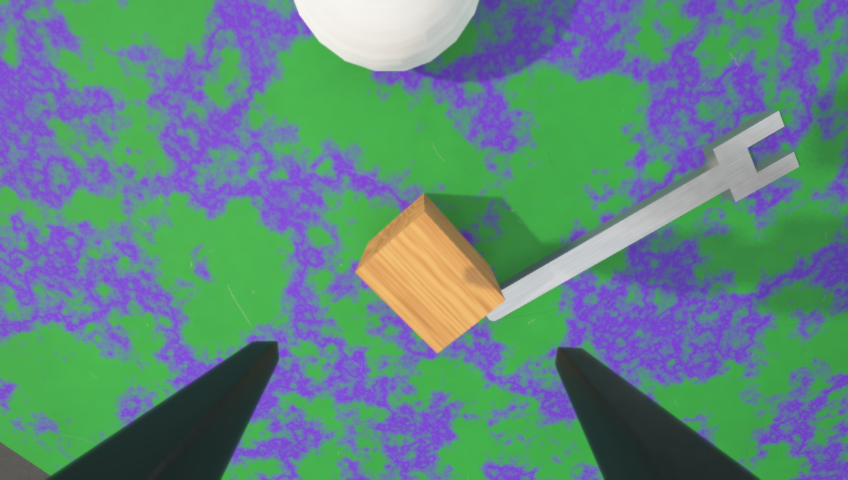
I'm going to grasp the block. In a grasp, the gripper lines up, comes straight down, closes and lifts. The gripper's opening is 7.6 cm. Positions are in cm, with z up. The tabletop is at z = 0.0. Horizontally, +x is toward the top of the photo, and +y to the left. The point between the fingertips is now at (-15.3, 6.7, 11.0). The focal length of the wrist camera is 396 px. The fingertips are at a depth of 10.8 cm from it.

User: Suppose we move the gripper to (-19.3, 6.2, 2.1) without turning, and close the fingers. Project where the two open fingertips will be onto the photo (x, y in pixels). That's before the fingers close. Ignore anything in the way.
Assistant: (355, 321) and (502, 324)

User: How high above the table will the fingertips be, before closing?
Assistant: 2.1 cm

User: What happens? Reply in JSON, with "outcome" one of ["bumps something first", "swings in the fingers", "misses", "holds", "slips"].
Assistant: {"outcome": "slips"}

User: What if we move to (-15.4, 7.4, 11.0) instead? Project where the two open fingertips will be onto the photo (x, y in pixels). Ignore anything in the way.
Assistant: (250, 352) and (528, 358)

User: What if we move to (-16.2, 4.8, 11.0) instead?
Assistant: (348, 377) and (619, 382)

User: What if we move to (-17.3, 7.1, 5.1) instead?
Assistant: (320, 313) and (497, 316)

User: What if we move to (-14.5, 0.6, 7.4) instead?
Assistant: (484, 272) and (698, 276)

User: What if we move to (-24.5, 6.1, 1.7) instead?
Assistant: (363, 401) and (498, 404)

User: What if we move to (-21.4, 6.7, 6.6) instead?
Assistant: (329, 418) and (509, 422)

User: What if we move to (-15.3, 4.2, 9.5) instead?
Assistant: (375, 324) and (621, 329)

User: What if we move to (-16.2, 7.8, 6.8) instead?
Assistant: (289, 308) and (490, 312)
